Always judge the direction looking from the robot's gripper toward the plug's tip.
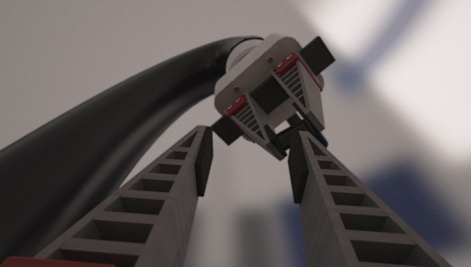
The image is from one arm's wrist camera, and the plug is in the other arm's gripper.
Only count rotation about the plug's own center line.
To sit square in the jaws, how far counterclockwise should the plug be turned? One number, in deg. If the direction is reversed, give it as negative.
-8
